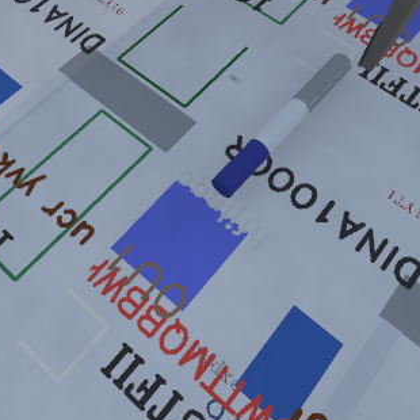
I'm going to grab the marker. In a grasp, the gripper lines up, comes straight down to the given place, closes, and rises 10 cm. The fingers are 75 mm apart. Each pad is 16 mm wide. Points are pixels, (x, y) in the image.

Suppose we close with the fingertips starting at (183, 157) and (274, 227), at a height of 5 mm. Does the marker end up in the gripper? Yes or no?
Yes
